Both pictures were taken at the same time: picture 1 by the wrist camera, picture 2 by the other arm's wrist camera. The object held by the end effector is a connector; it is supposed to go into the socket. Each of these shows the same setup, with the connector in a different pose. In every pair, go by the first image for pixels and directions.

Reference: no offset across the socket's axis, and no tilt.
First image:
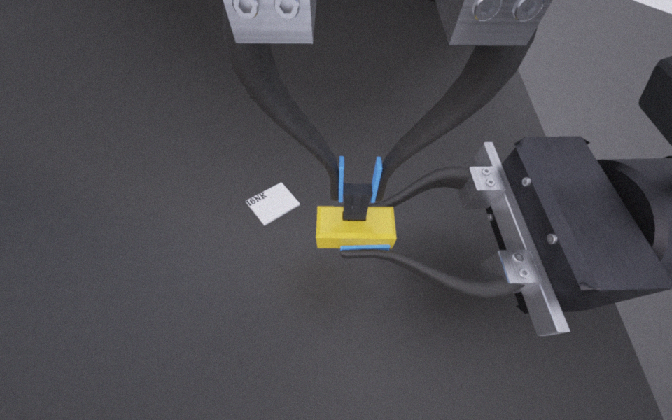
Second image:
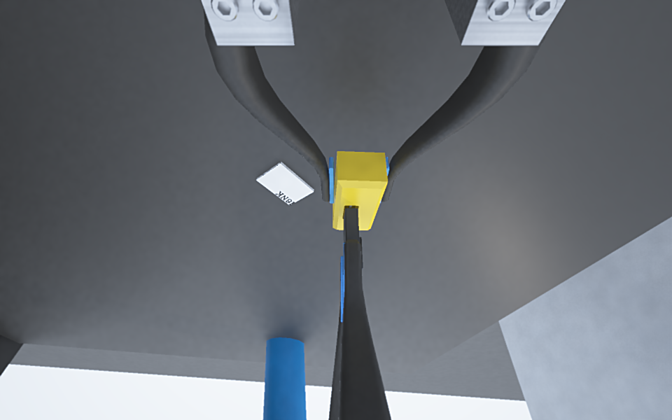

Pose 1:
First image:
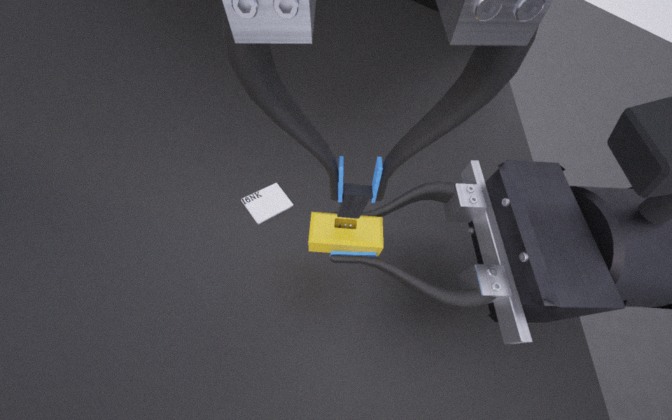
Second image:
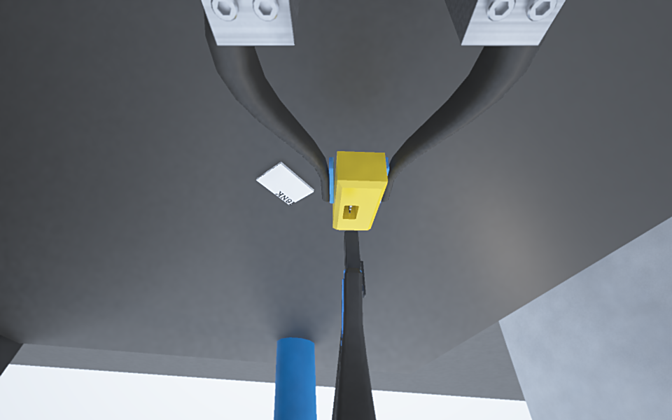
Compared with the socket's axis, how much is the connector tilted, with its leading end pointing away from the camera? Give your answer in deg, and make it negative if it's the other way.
0
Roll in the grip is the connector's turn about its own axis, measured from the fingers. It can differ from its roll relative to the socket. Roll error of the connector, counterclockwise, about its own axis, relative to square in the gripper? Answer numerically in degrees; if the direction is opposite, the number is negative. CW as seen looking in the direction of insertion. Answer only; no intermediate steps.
0
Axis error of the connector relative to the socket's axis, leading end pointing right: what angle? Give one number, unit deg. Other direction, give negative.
-5
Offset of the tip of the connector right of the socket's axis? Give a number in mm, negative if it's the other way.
0.1

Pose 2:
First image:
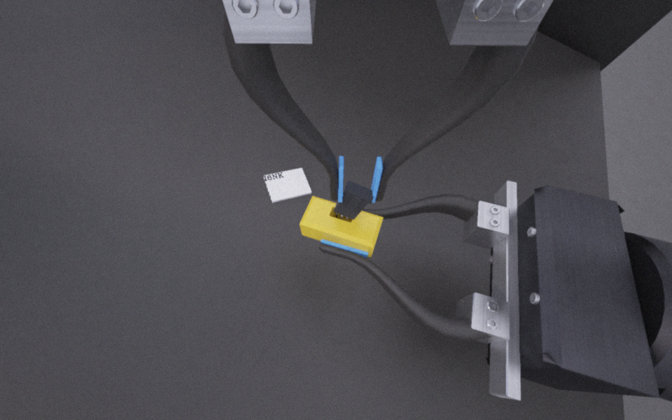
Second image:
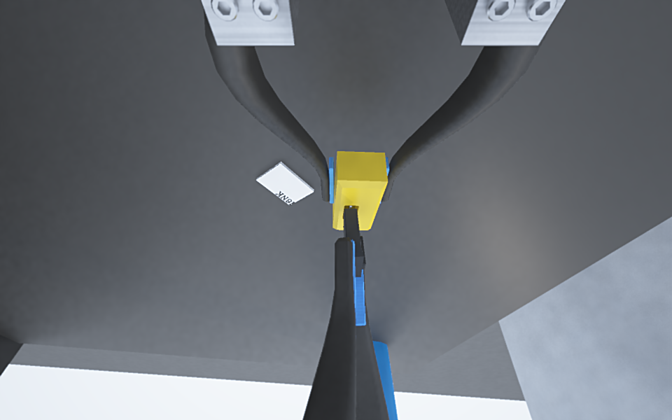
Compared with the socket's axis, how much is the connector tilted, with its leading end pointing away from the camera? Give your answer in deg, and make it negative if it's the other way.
5
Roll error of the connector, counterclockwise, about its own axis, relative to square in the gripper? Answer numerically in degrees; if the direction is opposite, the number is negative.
-18
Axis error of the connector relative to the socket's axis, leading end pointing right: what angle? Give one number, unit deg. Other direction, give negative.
-15
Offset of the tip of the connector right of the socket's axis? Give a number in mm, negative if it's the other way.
1.6

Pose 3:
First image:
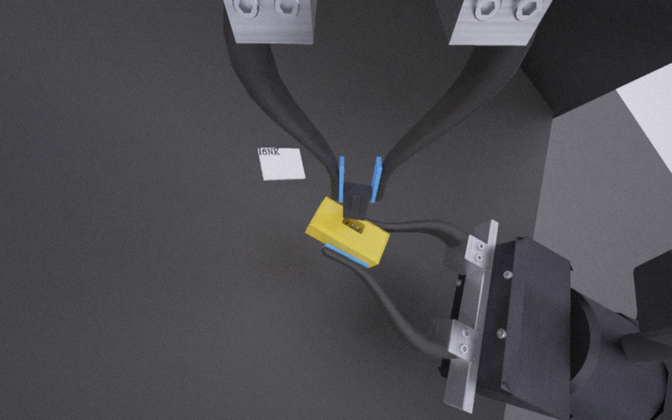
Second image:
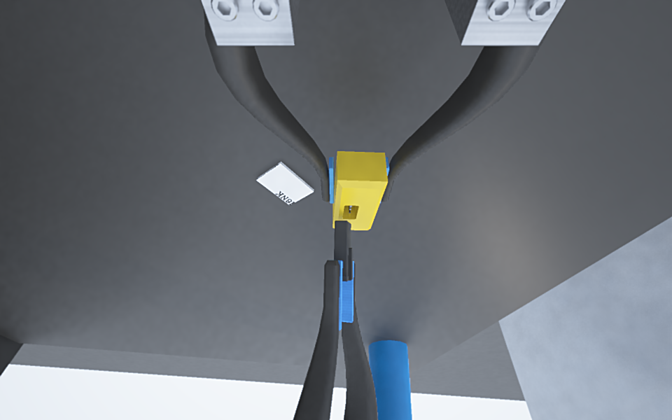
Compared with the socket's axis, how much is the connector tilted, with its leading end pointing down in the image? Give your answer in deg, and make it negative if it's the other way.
8
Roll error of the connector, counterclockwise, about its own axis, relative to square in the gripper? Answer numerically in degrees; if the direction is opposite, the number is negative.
-10
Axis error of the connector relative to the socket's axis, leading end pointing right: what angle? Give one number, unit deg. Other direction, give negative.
18
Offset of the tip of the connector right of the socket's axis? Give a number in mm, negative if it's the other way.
-0.9

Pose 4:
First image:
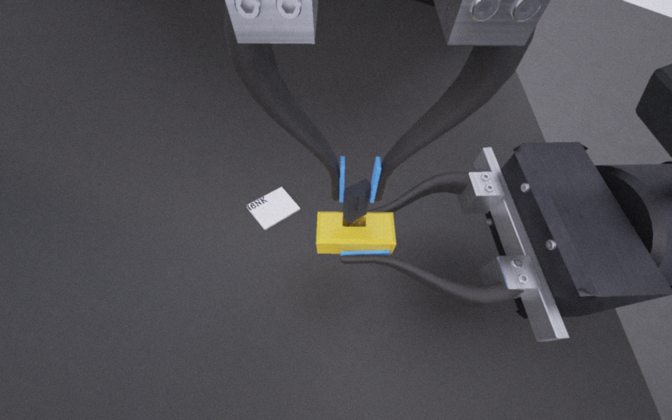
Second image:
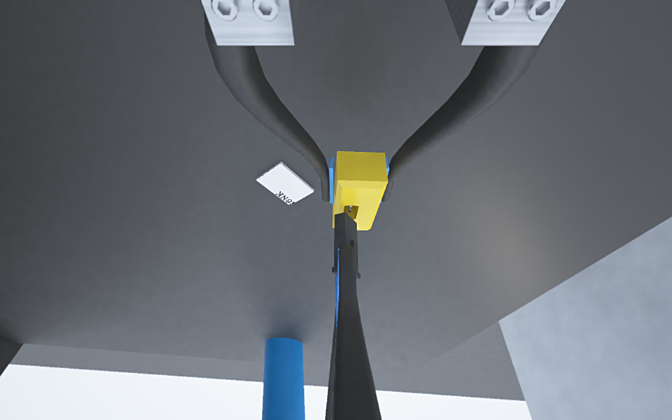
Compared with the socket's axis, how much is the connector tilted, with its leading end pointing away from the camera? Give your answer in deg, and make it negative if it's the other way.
0
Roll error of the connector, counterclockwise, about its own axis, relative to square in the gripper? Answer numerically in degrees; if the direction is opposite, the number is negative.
31
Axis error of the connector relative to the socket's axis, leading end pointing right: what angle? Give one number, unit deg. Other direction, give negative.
1
